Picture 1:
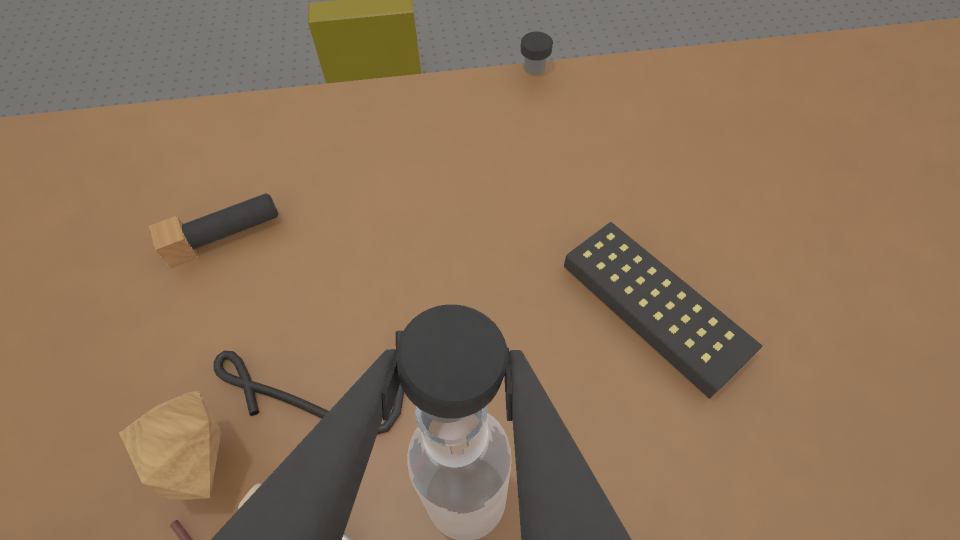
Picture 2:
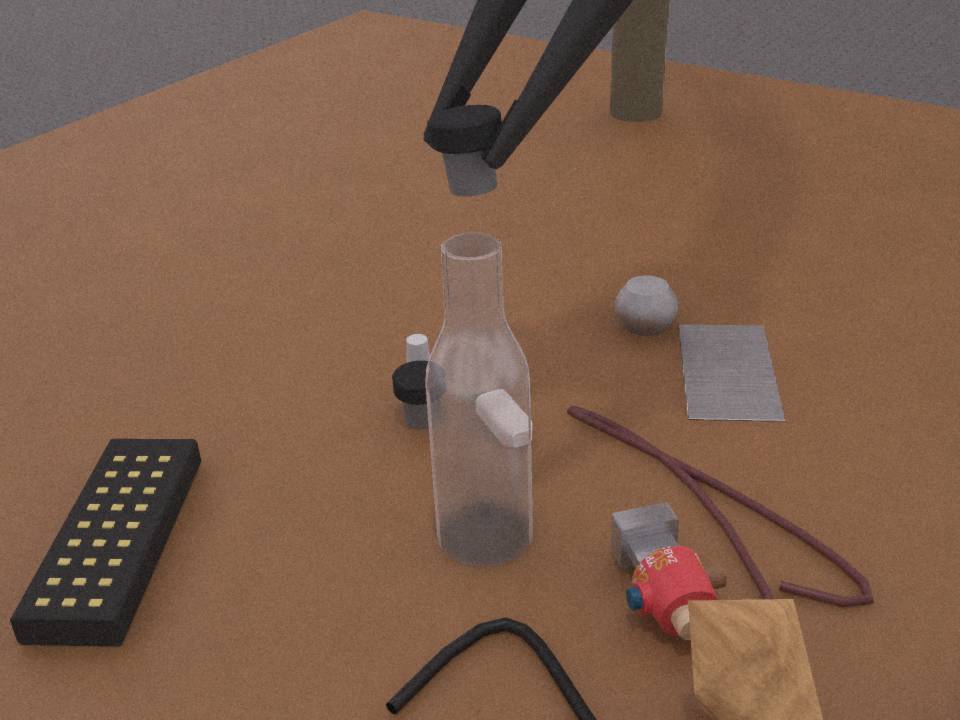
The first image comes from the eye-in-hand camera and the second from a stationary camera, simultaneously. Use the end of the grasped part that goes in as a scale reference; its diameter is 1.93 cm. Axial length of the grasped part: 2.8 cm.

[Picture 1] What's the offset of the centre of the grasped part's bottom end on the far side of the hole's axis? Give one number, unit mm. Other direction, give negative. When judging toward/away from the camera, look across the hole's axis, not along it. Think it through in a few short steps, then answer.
Picture 1: lower end at [446, 392], hole at [451, 408]
Picture 2: lower end at [473, 188], hole at [471, 245]
Let g be the gap along the axis, d the offset away from picture 1's camera, and s the offset to the right in picture 1
s ≈ -0.6 mm
In picture 1 it looks 4.8 mm out along the axis: 0.32 g + 0.95 d = 4.8
In picture 2 it looks 21.2 mm out along the axis: 0.89 g - 0.37 d + 0.25 s = 21.2
Solving: g = 22.9 mm, d = -2.7 mm
=> -2.7

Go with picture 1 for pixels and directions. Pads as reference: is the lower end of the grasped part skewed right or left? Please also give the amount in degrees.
left, 7 degrees

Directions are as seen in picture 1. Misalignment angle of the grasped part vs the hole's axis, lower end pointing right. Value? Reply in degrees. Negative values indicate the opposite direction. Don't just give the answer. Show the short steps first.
Lower end at [446, 392]
20 mm back along its center line: [451, 364]
If it were straight, that would be at [441, 364]
The difference has a component of 9.6 px right
At about 3.96 px/mm, that's 9.6 / 3.96 = 2.4 mm
Its top leans asin(2.4 / 20) = 7° that way, so its lower end points left
=> -7
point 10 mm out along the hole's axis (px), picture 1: [449, 398]
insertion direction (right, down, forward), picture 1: [0.01, 0.54, 0.84]
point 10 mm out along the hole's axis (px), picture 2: [469, 221]
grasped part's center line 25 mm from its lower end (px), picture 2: [464, 122]
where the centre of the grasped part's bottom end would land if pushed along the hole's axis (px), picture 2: [476, 242]
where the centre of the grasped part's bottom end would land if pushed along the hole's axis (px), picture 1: [451, 417]
